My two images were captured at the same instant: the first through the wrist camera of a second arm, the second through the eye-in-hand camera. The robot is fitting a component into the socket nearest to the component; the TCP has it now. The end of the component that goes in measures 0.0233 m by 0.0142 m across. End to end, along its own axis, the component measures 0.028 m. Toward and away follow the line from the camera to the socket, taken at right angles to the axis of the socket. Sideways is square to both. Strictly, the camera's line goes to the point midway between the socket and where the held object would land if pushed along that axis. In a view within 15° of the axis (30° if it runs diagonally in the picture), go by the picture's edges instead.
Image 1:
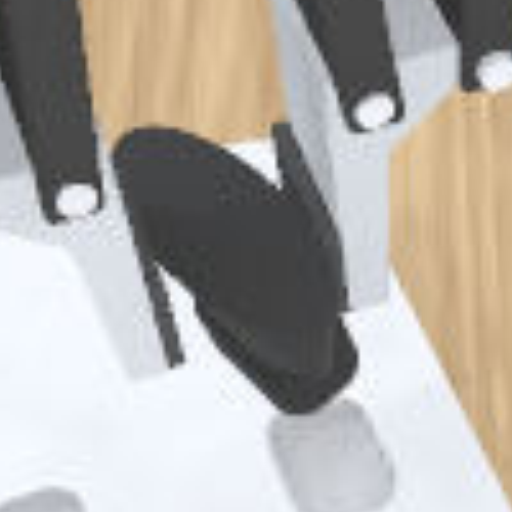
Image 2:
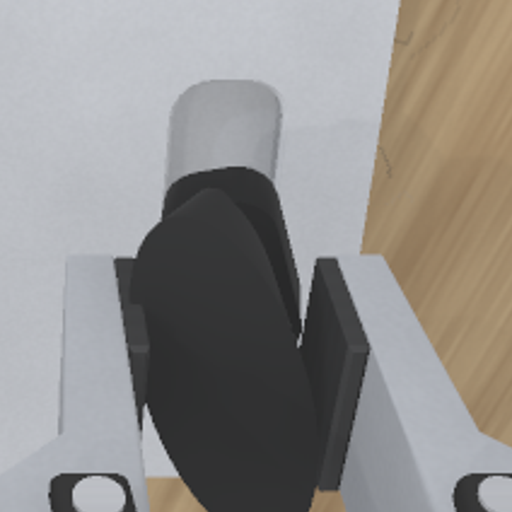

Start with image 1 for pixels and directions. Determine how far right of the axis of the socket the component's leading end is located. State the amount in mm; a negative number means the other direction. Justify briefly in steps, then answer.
Leading end at (288, 352), socket at (330, 455)
Gap along the axis ≈ 23.3 mm
Pushed straight in, it lands at (311, 458)
Its miss has a component of 19.7 px left
Scale that way ≈ 6.61 px/mm
Offset = 19.7 / 6.61 = 3.0 mm
Answer: -3.0
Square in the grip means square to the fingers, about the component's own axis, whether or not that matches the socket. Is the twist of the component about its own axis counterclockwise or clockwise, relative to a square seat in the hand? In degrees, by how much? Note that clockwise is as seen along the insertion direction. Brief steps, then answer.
Across its leading end, its midline runs from (251, 382) to (324, 322)
Square in the fingers, that would run from (244, 372) to (331, 332)
So it's rolled about 18° counterclockwise
Answer: counterclockwise, 18°
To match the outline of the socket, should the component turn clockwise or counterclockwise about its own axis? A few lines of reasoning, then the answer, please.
Across its leading end, its midline runs from (251, 382) to (324, 322)
Matched to the socket, that would run from (244, 373) to (331, 332)
So it's rolled about 18° counterclockwise
Answer: clockwise
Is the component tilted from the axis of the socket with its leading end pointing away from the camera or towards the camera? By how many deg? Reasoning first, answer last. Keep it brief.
If it were straight, the component would be seen about 44° from end-on
It's seen about 39° from end-on
Its back end leans 44 - 39 = 5° towards the camera, so its leading end points away from the camera
Answer: away, 5°
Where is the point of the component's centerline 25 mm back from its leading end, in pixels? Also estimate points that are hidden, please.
(227, 242)
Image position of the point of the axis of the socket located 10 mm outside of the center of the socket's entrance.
(321, 411)
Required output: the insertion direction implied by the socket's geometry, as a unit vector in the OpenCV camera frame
[0.07, 0.55, 0.83]
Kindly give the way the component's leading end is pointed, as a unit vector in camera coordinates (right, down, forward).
[0.22, 0.43, 0.88]
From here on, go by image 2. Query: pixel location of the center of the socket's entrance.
(224, 162)
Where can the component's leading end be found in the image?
(232, 242)
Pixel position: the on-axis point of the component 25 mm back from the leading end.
(226, 371)
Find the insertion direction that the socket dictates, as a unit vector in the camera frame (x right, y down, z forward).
[0.01, -0.45, 0.89]
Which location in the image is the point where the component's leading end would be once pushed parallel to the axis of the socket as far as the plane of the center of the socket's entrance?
(204, 157)
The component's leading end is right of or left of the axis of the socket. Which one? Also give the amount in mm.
left, 2.4 mm
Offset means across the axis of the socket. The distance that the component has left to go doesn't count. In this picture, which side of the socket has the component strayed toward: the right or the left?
It has strayed toward the left.
